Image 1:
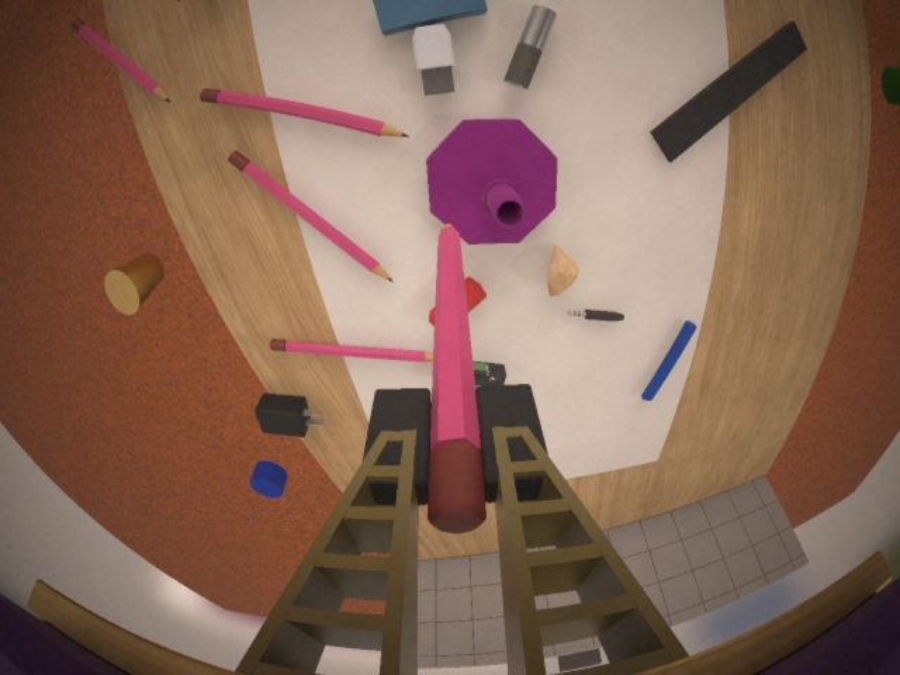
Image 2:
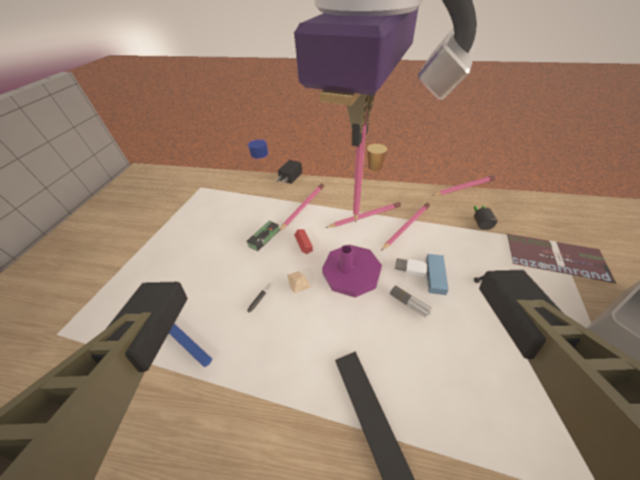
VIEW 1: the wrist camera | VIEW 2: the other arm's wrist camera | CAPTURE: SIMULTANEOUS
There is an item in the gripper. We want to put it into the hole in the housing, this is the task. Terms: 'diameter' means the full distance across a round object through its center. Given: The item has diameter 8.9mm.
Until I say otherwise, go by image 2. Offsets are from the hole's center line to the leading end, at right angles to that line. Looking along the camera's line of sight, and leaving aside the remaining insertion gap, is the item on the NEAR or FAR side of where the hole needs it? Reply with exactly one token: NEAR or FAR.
FAR
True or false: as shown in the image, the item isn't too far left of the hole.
True
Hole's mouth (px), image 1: x=510, y=213
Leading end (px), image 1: x=448, y=224
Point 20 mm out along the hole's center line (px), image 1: x=517, y=225
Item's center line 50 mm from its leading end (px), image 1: x=449, y=270
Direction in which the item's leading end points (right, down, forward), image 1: [-0.01, -0.57, 0.82]
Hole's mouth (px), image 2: x=346, y=249
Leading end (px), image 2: x=355, y=222
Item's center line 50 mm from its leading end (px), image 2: x=357, y=189
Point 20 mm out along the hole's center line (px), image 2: x=346, y=238
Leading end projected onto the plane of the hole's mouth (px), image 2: x=354, y=233
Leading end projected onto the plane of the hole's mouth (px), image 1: x=448, y=212
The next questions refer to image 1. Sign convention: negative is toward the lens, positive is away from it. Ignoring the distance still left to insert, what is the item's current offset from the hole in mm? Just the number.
-9.6
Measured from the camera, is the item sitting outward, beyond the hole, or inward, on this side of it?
Inward
